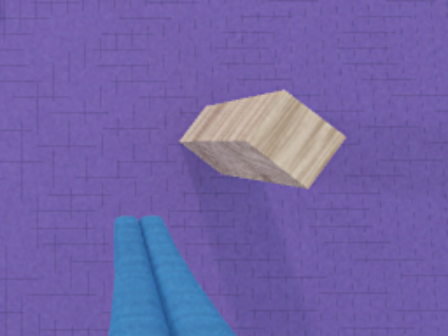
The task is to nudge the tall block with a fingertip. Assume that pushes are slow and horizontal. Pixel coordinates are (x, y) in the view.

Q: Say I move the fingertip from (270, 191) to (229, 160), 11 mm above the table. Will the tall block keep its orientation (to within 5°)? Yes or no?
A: No
